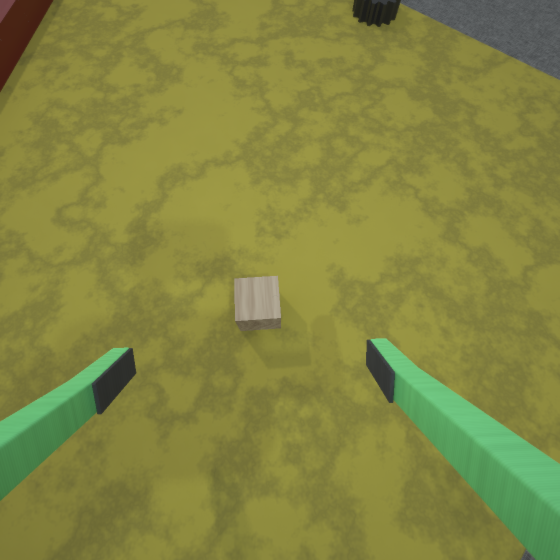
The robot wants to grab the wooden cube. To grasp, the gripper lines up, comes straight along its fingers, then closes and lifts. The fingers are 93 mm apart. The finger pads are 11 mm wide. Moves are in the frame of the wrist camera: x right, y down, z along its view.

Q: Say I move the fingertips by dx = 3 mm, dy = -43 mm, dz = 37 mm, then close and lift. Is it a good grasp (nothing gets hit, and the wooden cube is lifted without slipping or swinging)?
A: No.

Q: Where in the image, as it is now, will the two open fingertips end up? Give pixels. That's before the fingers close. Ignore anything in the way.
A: (175, 259) and (351, 254)

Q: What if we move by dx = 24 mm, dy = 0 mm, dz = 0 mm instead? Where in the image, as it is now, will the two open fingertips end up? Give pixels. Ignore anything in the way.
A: (195, 360) and (425, 352)

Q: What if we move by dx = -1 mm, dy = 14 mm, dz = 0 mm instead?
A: (132, 394) and (363, 386)

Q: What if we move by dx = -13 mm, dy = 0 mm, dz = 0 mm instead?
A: (101, 360) and (332, 352)
